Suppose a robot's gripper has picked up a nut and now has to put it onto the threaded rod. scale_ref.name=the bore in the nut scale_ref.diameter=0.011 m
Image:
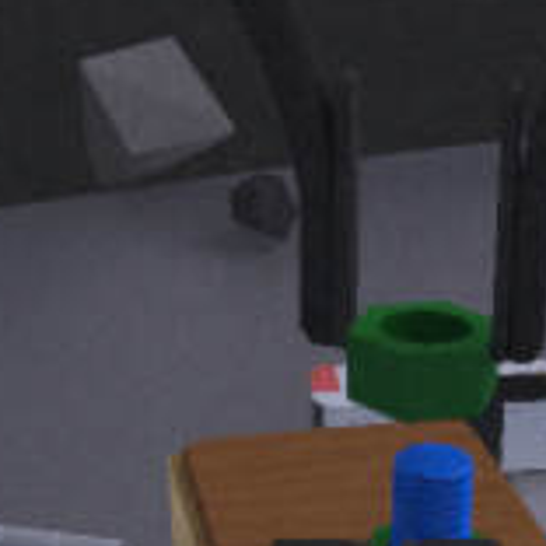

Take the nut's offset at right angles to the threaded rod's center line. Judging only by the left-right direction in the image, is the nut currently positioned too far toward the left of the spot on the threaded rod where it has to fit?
Yes
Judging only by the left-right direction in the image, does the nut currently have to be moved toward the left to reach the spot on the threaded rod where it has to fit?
No
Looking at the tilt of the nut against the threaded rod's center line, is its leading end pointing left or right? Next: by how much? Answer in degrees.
0 deg
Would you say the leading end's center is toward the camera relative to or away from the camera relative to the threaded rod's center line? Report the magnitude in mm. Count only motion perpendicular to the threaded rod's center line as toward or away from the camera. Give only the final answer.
toward, 1.2 mm
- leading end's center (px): (422, 394)
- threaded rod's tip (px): (433, 459)
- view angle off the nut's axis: 67 deg
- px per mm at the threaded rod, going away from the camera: 3.6
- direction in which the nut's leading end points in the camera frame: [-0.04, 0.88, 0.47]
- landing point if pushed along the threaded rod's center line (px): (420, 463)
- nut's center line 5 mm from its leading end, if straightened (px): (423, 354)
